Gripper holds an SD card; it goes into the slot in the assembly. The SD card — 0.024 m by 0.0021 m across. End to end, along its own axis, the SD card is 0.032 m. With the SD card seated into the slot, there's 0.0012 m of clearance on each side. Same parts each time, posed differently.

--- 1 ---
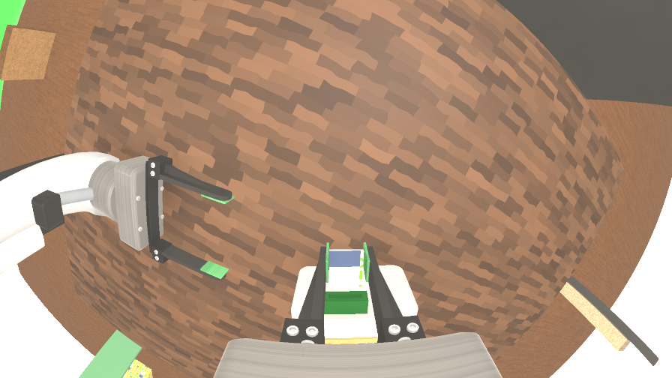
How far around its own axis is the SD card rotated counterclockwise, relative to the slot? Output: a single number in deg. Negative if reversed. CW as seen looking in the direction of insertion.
0
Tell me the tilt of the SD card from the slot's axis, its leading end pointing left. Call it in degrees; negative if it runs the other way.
0
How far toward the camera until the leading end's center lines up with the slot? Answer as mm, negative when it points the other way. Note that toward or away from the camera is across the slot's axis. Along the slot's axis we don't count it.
0.0
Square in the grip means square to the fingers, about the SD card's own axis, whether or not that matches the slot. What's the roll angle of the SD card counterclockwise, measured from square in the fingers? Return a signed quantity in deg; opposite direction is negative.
0
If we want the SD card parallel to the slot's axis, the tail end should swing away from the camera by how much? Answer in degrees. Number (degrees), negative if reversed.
0
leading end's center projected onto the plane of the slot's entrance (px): (345, 296)
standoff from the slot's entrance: 9.9 mm

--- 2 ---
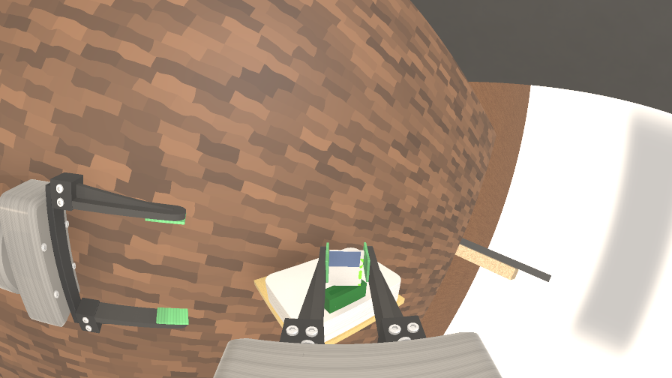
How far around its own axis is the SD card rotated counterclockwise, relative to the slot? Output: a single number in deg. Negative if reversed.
-35
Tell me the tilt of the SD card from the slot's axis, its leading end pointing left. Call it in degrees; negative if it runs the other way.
+1
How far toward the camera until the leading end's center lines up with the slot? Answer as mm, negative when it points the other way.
+2.3
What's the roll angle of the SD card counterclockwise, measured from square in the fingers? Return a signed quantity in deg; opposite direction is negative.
0
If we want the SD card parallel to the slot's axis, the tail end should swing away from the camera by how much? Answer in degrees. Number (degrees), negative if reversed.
+3
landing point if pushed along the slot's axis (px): (344, 285)
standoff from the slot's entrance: 0.4 mm

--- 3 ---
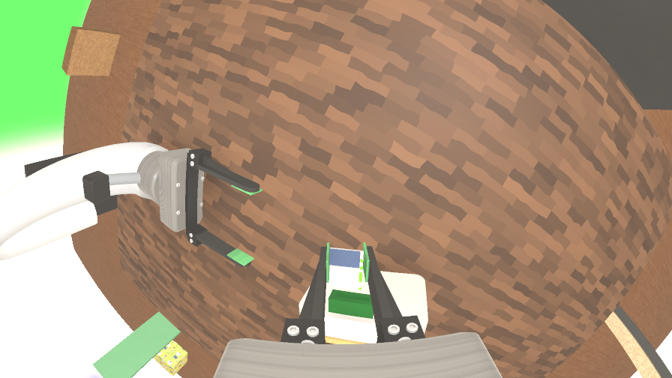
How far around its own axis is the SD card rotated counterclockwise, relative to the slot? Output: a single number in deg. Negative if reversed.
+2
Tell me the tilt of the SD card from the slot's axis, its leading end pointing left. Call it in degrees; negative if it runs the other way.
0
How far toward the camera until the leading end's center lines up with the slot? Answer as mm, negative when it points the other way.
+1.0
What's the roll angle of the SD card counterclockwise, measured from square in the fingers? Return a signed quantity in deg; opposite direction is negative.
-13
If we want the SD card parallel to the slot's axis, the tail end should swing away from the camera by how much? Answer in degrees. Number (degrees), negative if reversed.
-2
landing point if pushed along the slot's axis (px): (345, 296)
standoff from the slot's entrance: 8.5 mm

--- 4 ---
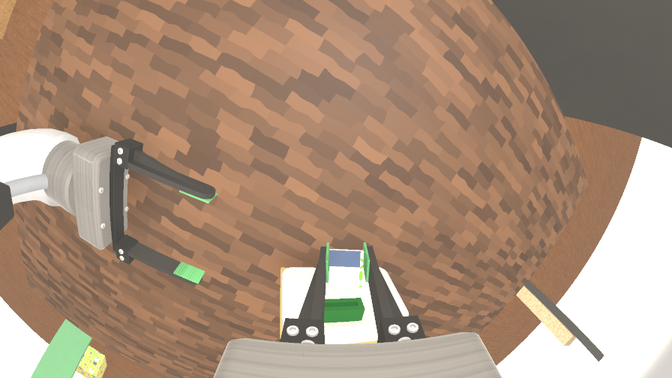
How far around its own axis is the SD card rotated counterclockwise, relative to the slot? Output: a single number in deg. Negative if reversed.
-15
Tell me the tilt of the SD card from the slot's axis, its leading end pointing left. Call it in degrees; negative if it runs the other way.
-7
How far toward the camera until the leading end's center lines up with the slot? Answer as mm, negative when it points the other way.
+9.2
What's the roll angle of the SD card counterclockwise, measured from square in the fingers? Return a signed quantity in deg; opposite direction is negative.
-5
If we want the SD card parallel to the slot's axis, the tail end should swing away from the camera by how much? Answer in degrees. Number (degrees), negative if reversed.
-2
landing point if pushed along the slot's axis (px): (343, 296)
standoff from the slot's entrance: 11.0 mm
